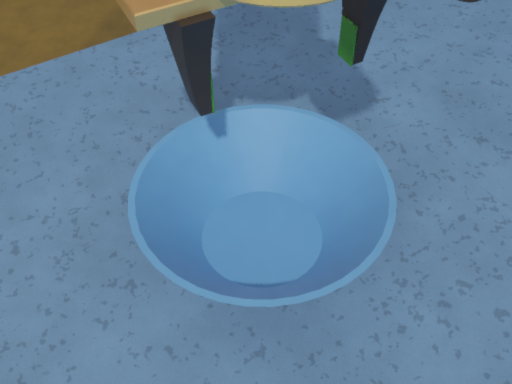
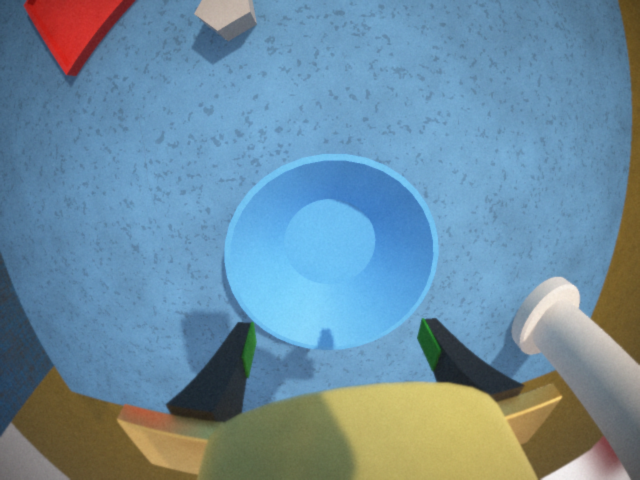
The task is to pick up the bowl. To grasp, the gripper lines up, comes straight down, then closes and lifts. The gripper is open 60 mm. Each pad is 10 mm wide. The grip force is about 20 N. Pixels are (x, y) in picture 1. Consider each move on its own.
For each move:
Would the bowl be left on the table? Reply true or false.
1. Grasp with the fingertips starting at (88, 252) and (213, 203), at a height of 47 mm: true
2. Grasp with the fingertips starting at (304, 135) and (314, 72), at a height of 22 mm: true
